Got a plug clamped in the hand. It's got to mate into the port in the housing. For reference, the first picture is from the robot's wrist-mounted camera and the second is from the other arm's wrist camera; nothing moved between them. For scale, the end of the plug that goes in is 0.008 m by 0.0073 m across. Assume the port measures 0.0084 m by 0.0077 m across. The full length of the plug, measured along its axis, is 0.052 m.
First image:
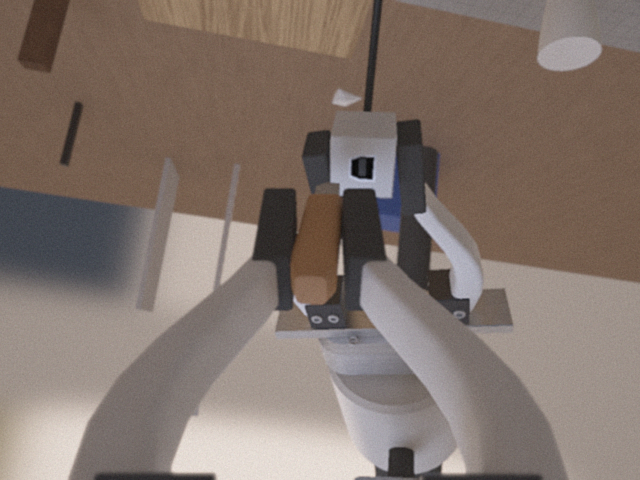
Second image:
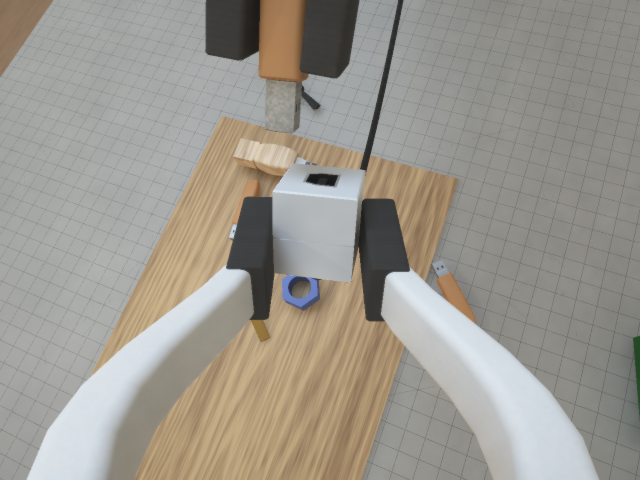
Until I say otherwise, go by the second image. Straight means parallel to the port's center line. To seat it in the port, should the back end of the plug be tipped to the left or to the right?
left

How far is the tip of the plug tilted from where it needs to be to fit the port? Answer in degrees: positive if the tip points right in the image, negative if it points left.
-2°

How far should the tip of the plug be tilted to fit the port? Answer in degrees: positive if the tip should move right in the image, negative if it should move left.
+2°

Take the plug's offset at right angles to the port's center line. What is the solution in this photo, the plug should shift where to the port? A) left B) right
B

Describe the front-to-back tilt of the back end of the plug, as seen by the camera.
Leaning away from the camera

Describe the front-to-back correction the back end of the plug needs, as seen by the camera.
Leaning toward the camera

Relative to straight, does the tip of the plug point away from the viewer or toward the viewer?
toward

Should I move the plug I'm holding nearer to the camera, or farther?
I should move it farther.
